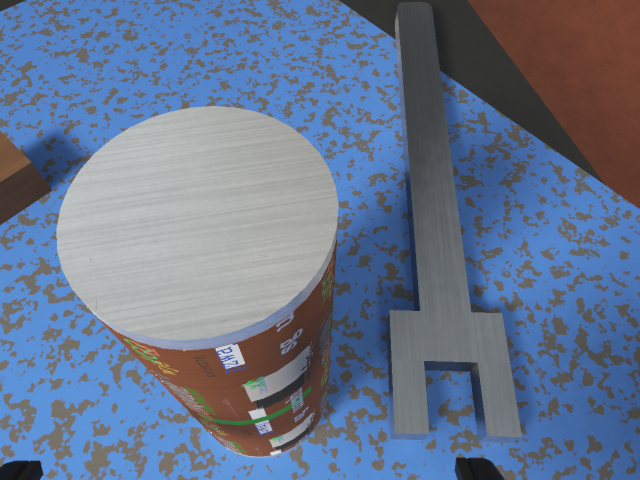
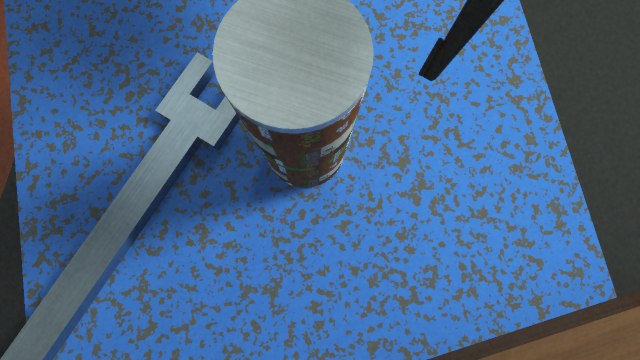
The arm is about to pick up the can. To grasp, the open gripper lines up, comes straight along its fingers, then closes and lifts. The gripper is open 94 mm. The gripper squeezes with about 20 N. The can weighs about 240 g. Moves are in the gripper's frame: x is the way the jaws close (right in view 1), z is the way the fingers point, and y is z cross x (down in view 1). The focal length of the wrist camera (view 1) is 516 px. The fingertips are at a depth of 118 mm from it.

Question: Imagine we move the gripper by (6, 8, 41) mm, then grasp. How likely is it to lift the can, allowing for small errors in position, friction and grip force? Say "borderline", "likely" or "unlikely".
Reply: borderline

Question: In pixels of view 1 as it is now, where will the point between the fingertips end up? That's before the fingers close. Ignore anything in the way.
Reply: (285, 388)

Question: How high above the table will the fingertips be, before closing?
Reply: 55 mm

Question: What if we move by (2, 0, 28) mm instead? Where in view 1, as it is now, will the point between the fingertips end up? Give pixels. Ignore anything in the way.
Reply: (269, 390)

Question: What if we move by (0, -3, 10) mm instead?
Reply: (253, 423)

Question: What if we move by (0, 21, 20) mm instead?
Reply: (261, 471)

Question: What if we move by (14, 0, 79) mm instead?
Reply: (312, 306)

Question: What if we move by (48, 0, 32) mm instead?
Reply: (430, 380)

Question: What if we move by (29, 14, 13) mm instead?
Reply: (367, 469)
